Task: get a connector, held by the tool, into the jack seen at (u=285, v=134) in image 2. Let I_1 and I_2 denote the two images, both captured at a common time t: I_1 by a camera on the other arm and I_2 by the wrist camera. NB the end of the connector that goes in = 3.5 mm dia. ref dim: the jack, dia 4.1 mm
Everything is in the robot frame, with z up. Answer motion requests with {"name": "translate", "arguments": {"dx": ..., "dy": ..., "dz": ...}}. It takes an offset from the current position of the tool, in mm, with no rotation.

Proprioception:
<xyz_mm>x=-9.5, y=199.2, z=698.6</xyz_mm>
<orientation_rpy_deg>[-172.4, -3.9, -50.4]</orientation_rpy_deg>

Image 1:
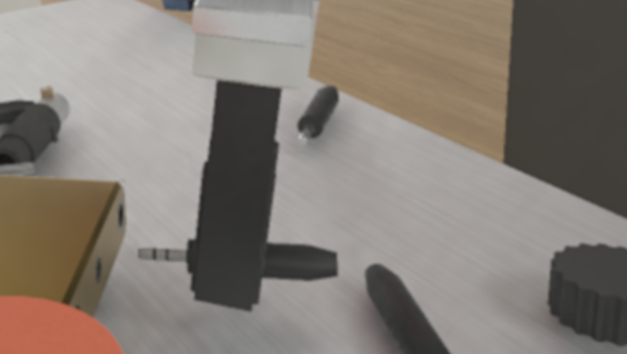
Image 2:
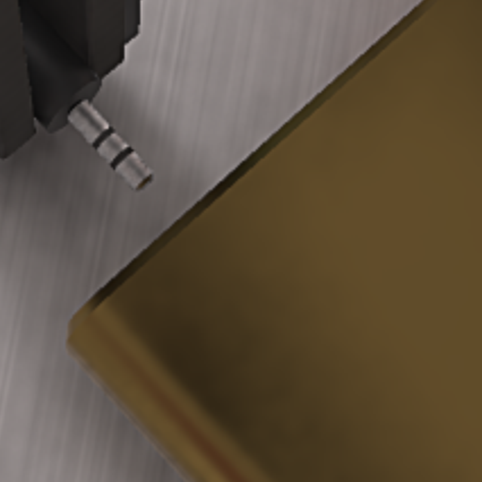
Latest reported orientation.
[-172.4, -3.9, -50.4]
